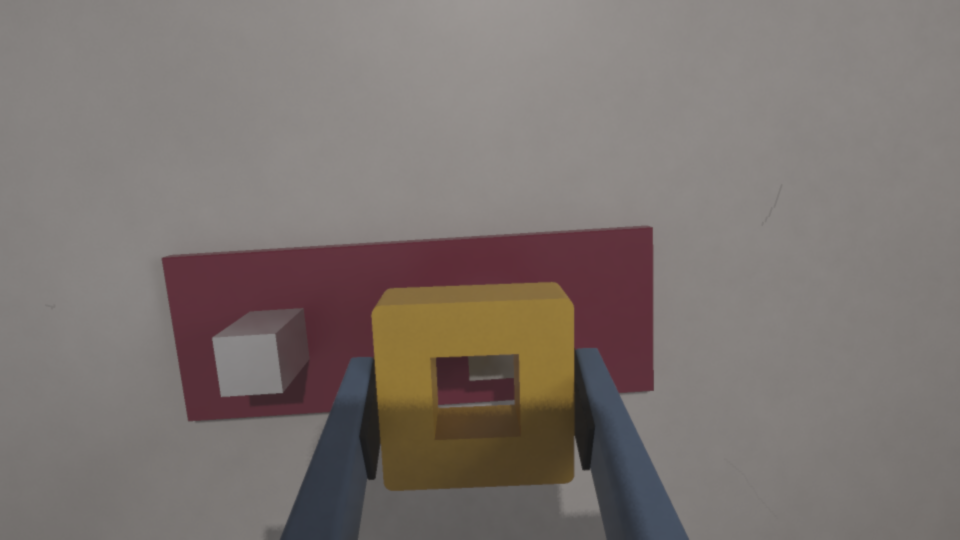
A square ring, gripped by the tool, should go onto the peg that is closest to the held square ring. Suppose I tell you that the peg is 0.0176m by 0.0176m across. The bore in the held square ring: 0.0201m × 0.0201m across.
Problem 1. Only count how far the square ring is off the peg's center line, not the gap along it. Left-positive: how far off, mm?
6.9 mm

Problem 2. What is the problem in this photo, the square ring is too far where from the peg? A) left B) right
A

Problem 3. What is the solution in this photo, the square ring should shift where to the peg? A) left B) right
B
